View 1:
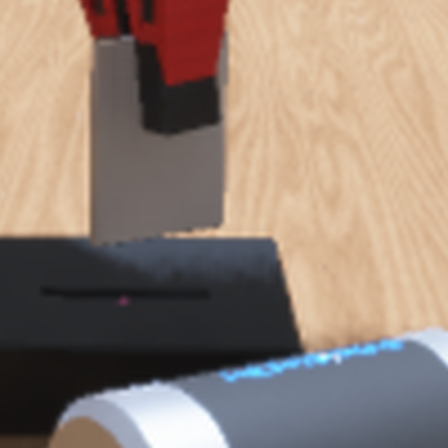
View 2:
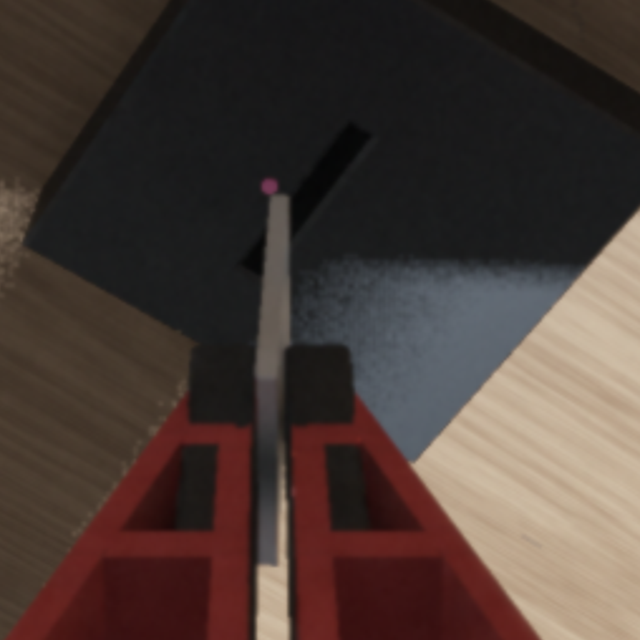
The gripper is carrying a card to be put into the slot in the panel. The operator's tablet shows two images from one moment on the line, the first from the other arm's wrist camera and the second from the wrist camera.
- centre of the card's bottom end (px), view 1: [158, 235]
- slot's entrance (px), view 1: [124, 293]
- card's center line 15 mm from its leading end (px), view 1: [159, 142]
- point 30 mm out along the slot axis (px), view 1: [126, 107]
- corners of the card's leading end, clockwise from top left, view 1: [89, 244], [216, 224], [224, 226], [96, 247]
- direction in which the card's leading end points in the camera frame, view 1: [-0.02, 0.99, 0.12]
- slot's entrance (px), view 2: [304, 205]
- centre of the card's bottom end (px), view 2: [280, 280]
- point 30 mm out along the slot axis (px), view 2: [297, 363]
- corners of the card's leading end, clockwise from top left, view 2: [270, 194], [288, 195], [289, 361], [272, 360]
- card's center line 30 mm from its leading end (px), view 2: [268, 460]
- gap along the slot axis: 9 mm
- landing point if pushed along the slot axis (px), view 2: [283, 235]
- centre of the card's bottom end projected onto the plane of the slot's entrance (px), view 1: [157, 293]

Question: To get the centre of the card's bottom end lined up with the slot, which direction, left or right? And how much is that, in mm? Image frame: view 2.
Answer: right, 2 mm

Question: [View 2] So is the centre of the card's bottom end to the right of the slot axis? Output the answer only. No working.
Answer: no

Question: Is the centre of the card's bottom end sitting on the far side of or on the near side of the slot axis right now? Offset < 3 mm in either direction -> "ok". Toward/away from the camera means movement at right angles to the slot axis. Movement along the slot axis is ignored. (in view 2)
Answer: far side

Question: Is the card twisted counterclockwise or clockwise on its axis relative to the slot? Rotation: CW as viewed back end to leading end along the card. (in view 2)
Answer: counterclockwise

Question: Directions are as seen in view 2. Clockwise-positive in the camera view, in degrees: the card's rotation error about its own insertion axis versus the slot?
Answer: -33°
